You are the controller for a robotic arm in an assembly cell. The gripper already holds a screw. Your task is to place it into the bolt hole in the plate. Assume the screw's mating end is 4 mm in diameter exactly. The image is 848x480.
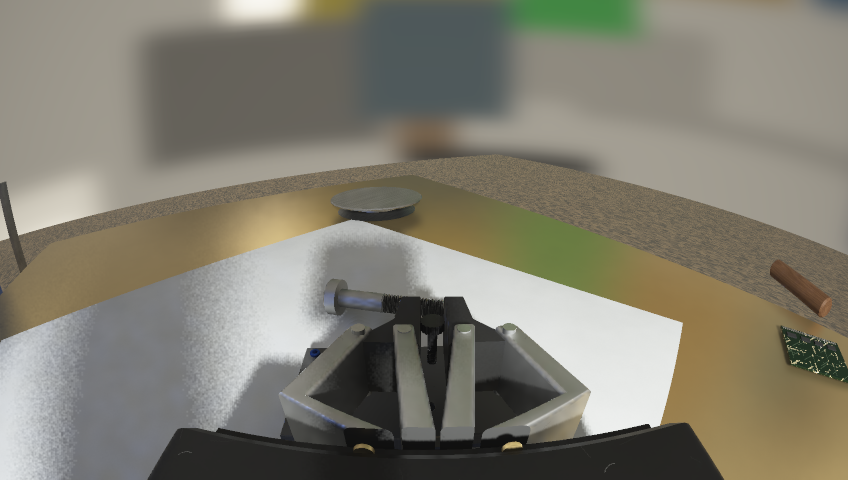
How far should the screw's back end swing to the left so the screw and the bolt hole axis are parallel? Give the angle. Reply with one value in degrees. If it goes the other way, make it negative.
0.0
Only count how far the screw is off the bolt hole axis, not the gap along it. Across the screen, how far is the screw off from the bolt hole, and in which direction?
0.8 mm to the right
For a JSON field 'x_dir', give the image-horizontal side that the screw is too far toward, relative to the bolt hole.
right
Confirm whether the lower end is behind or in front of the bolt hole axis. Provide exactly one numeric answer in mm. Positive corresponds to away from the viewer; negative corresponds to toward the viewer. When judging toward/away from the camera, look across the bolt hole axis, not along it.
12.1
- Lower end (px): [431, 361]
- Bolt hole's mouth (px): [429, 406]
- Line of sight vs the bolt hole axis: 42.5°
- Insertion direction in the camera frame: [0.00, 0.93, 0.36]
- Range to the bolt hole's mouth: 15.2 cm
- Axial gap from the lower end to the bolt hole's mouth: 14.5 mm
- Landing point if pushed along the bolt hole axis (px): [431, 386]
